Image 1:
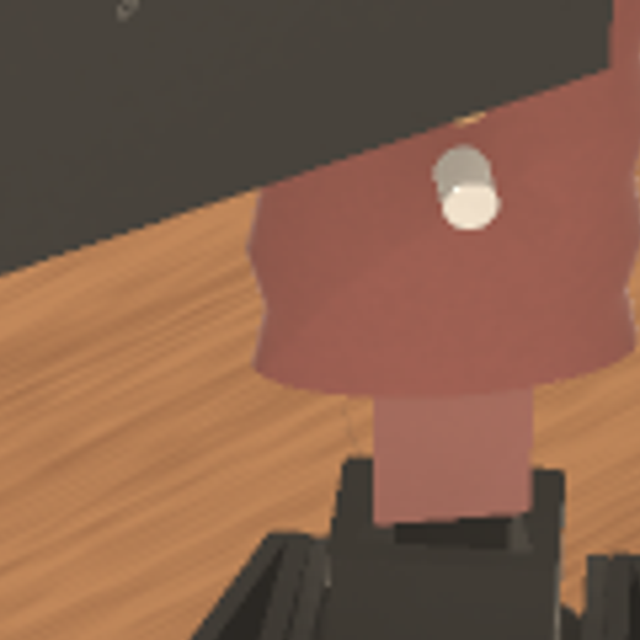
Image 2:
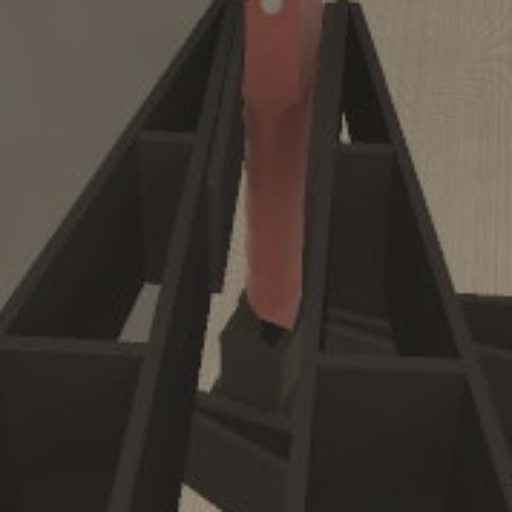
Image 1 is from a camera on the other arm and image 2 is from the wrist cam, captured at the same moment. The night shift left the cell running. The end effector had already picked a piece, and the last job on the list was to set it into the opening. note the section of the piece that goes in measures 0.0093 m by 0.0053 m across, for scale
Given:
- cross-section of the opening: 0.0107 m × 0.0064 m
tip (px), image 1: [446, 491]
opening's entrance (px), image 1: [448, 512]
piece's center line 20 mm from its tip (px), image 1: [449, 214]
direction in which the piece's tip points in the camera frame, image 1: [-0.07, 0.77, 0.63]
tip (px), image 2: [281, 303]
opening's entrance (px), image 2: [270, 313]
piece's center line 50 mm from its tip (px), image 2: [284, 33]
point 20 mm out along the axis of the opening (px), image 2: [270, 217]
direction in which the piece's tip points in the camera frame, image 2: [-0.07, 0.81, 0.58]
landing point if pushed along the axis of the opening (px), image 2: [280, 317]
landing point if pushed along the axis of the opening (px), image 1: [446, 530]

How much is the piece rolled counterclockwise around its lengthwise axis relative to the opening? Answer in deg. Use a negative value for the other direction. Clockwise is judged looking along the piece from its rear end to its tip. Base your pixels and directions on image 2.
13

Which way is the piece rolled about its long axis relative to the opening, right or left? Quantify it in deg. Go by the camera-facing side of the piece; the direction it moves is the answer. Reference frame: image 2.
right, 13 degrees

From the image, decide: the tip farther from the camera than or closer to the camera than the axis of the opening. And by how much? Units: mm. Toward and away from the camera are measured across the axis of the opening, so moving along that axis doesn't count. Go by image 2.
closer, 0.7 mm

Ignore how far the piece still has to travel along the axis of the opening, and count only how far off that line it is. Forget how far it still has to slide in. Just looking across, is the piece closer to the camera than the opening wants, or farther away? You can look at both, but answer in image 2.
closer

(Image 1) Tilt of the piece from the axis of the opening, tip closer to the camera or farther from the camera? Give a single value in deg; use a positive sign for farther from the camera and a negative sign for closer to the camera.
0

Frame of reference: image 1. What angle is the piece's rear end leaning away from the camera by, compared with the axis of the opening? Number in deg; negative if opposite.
0
